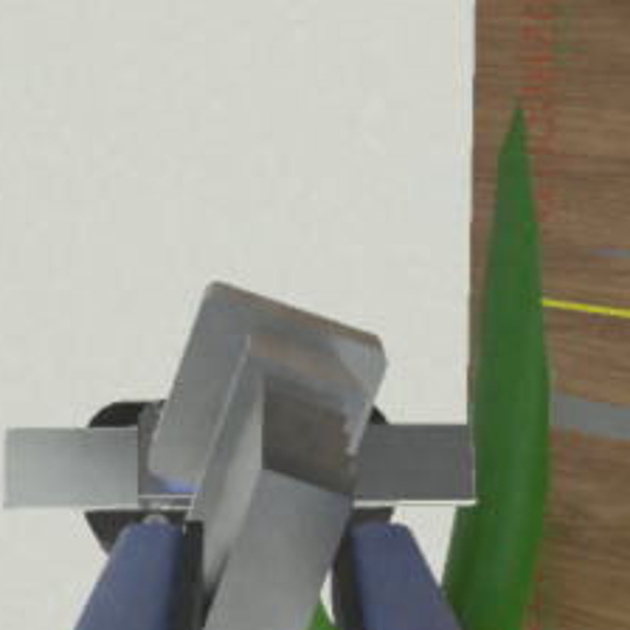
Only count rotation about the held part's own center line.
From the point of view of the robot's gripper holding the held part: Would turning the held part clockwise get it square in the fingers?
no

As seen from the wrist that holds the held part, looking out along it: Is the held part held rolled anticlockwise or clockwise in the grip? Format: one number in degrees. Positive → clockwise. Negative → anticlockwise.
19
